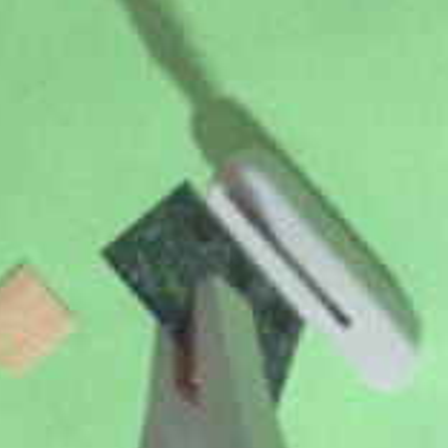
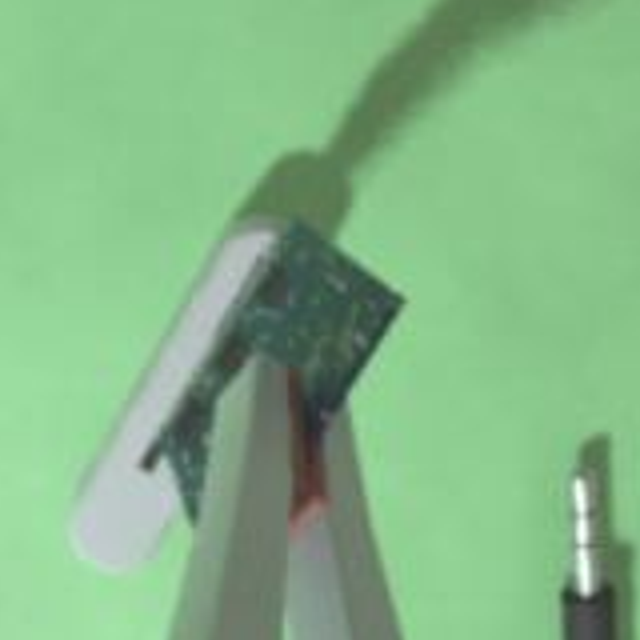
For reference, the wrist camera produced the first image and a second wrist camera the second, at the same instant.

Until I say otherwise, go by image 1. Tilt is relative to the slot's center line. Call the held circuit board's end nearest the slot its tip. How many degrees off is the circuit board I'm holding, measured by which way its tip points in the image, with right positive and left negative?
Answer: -6°
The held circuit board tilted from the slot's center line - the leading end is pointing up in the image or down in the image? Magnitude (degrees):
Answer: down, 5°
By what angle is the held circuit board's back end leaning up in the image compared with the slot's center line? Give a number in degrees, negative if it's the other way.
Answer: 5
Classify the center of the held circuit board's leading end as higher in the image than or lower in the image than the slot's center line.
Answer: higher
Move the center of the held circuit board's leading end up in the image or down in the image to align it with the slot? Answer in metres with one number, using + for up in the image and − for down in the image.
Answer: -0.0062
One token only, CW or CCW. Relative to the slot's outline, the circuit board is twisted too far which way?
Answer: CW
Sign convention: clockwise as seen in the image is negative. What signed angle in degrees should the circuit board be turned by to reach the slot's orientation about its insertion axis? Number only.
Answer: 2
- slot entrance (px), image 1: (289, 260)
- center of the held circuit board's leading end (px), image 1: (244, 251)
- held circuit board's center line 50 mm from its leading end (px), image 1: (199, 323)
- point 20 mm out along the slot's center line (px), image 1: (270, 290)
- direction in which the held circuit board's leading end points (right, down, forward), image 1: [0.25, -0.23, 0.94]
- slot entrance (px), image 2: (204, 366)
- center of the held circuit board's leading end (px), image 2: (226, 326)
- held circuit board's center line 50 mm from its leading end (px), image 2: (288, 417)
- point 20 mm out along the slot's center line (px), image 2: (209, 391)
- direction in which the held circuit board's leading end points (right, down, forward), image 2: [-0.20, -0.19, 0.96]
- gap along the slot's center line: 0.0124 m
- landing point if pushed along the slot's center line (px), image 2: (222, 314)
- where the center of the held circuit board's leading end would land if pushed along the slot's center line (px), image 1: (257, 234)
